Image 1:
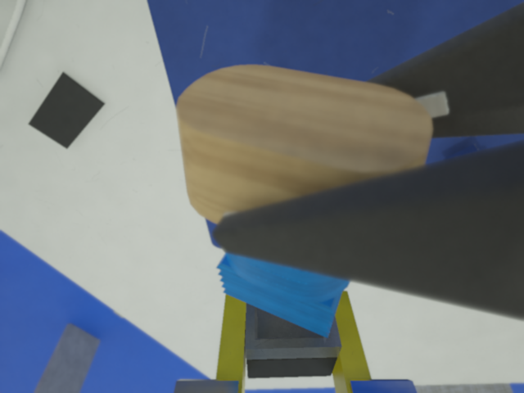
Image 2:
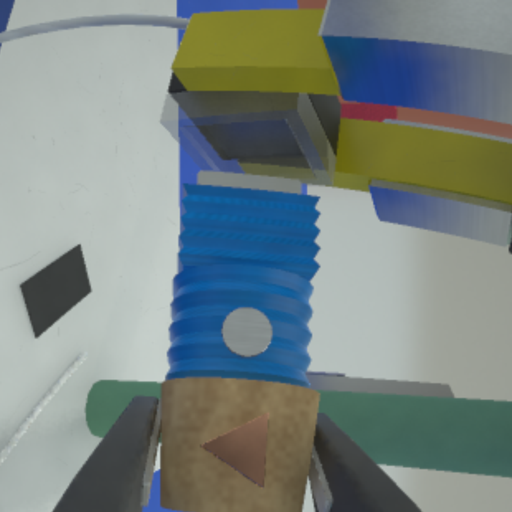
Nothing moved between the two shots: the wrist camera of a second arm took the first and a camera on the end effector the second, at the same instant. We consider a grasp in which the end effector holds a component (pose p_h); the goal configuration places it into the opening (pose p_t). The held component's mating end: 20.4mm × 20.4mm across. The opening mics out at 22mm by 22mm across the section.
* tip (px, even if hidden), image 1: (288, 286)
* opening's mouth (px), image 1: (289, 304)
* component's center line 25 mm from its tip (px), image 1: (290, 241)
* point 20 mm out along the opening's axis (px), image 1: (293, 268)
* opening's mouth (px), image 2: (251, 153)
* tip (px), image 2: (244, 195)
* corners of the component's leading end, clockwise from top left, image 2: (200, 170), (298, 179), (282, 218), (197, 210)
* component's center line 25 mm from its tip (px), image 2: (239, 307)
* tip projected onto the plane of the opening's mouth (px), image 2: (252, 155)
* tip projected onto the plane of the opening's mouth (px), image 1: (286, 304)
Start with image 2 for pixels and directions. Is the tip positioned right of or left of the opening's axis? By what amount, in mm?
right, 0.3 mm
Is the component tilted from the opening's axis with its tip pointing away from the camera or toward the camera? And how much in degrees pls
0°
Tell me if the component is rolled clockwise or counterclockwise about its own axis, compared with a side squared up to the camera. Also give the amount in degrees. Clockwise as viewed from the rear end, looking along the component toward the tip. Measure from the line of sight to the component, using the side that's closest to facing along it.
clockwise, 5°
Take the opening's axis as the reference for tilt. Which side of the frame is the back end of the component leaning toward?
Right
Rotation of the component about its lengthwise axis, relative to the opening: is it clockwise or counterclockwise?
clockwise
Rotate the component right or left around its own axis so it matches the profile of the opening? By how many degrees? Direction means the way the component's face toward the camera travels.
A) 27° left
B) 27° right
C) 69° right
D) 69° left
A
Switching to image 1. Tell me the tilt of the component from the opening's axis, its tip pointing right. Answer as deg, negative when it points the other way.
+1
